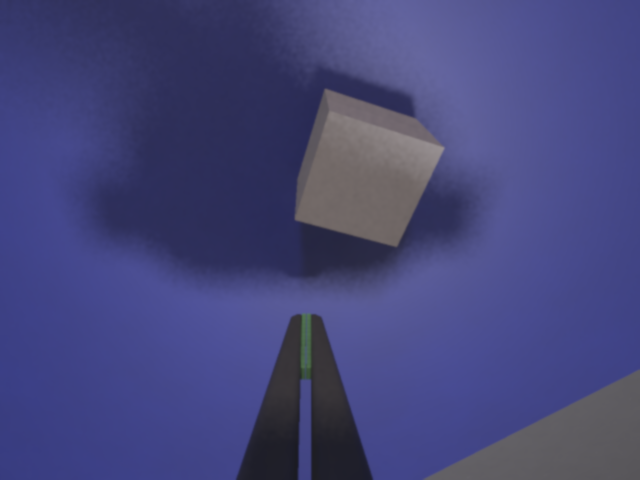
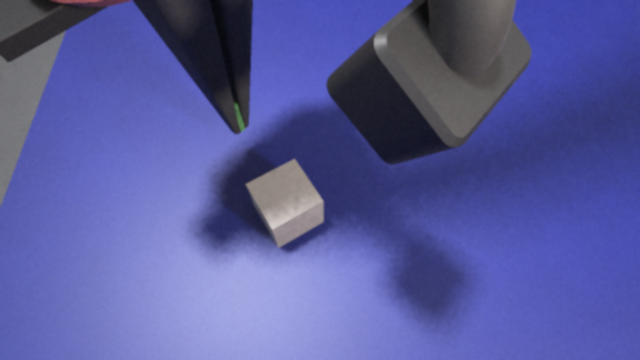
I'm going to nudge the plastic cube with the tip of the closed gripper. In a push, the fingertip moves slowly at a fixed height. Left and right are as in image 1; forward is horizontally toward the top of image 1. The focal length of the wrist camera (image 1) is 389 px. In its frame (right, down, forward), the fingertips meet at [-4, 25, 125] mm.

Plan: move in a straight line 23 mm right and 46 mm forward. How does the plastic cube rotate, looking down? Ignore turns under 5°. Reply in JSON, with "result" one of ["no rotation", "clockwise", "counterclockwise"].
{"result": "counterclockwise"}
